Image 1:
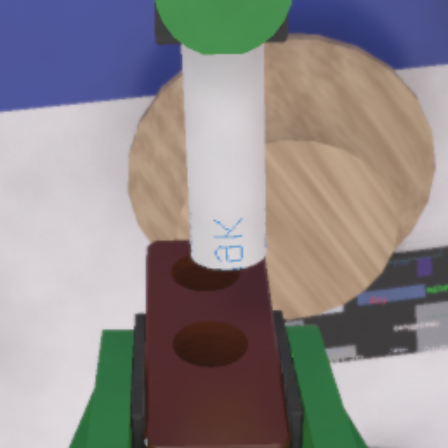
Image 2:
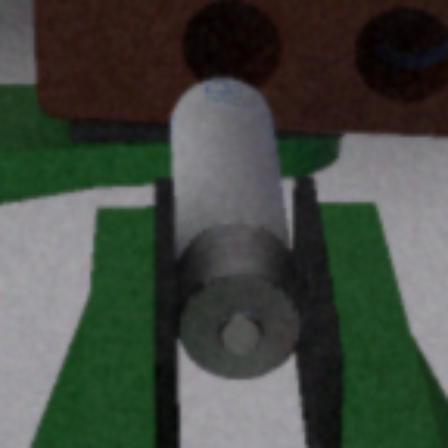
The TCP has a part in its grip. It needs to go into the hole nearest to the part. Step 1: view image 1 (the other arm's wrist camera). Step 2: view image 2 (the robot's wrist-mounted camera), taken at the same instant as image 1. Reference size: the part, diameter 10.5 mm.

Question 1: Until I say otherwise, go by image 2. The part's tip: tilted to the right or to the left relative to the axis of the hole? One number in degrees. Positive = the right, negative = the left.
-9
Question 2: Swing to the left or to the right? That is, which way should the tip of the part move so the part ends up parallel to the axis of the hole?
right
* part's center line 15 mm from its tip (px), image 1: [225, 152]
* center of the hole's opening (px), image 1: [210, 343]
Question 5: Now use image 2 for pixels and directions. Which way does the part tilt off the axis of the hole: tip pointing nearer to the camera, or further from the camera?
further
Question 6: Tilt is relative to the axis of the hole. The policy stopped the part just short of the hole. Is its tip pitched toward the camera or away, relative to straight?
Its tip is pitched away from the camera.
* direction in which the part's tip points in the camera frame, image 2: [0.00, -0.39, 0.92]
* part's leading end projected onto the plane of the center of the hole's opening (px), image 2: [239, 69]
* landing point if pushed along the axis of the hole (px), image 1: [227, 339]
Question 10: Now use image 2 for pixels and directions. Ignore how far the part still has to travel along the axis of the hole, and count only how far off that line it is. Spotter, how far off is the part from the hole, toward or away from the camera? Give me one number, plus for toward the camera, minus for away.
-2.2 mm
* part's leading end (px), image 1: [228, 255]
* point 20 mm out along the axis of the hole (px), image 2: [206, 122]
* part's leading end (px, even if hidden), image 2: [221, 124]
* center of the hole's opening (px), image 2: [232, 47]
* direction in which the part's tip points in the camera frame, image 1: [0.06, 0.88, 0.46]
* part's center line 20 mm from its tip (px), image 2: [229, 206]
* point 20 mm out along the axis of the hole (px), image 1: [210, 227]
